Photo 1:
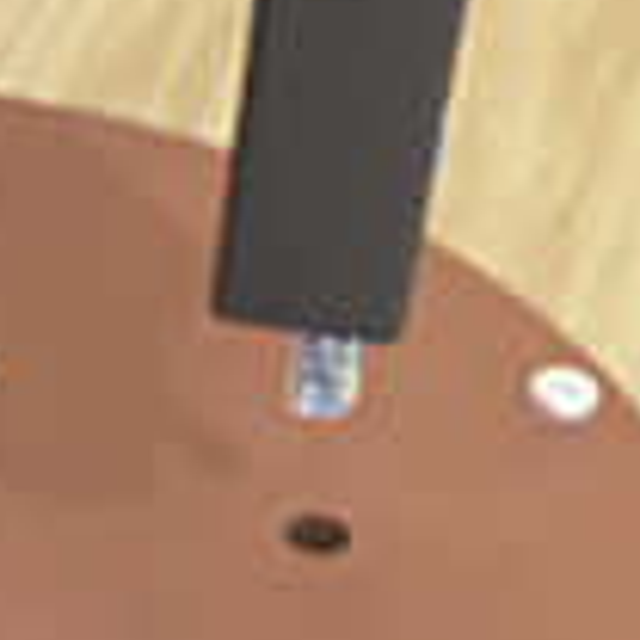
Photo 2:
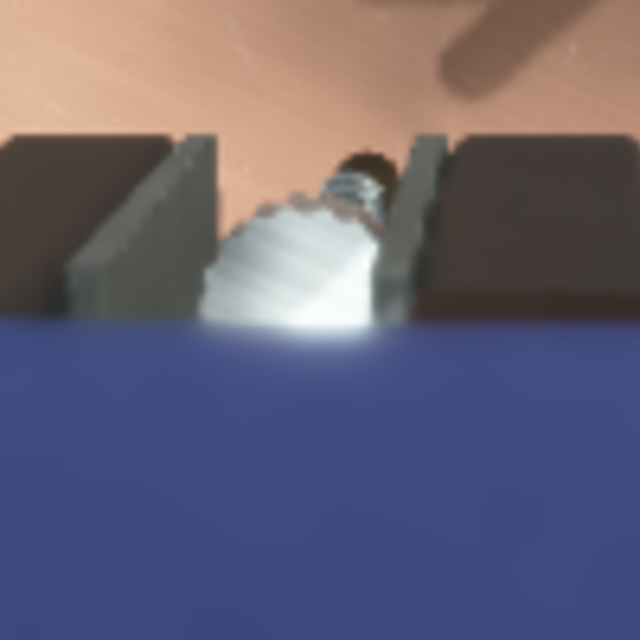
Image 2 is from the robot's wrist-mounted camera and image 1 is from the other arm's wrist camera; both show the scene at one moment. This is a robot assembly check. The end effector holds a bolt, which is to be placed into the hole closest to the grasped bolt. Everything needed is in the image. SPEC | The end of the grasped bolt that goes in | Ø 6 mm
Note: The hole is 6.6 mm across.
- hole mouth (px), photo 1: (316, 534)
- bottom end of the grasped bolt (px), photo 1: (319, 401)
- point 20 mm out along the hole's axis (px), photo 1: (349, 361)
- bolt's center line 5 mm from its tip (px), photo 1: (327, 356)
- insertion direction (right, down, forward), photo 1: [-0.03, 0.72, 0.69]
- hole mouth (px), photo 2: (367, 187)
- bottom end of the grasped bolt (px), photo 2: (349, 205)
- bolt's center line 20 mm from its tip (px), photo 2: (322, 270)
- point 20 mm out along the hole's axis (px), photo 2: (344, 244)
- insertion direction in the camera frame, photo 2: [0.00, -0.19, 0.98]
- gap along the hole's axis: 15.2 mm
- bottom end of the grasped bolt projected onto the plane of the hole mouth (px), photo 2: (366, 165)
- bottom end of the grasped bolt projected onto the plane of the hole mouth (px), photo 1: (296, 531)

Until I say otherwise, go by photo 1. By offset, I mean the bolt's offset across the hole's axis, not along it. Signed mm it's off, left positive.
2.0 mm
